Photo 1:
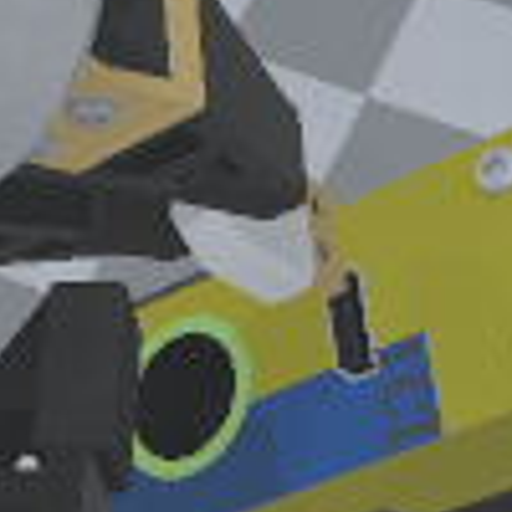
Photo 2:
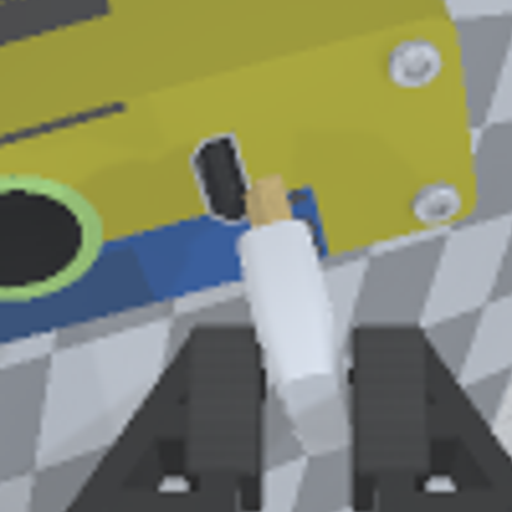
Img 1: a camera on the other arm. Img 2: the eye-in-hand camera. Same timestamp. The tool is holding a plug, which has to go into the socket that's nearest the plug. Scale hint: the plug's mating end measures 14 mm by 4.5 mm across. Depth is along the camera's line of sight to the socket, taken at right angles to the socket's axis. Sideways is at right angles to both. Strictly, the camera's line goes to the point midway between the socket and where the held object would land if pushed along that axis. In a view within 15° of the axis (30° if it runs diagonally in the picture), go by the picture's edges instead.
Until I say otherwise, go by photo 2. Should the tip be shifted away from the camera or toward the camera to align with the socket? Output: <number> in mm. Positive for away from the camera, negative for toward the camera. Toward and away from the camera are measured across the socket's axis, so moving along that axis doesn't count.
4.9
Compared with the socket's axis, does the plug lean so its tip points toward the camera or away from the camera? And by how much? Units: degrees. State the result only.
0 degrees
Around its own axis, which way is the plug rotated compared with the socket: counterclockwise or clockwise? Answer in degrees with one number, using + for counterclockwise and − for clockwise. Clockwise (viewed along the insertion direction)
0
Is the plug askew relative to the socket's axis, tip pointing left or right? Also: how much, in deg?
1 degree right
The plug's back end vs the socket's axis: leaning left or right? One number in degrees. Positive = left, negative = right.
1
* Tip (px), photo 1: (323, 247)
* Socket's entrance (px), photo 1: (348, 324)
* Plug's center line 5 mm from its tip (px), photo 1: (300, 233)
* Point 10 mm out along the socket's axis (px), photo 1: (304, 300)
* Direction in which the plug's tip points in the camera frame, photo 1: [0.54, 0.36, 0.76]
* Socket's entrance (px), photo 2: (223, 182)
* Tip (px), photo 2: (272, 218)
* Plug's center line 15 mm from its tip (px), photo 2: (297, 325)
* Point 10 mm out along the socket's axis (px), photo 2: (237, 244)
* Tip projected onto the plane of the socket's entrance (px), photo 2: (253, 144)
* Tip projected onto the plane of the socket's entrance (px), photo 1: (374, 278)
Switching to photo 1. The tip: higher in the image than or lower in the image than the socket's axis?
Higher
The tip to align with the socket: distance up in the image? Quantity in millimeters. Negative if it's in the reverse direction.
-6.7
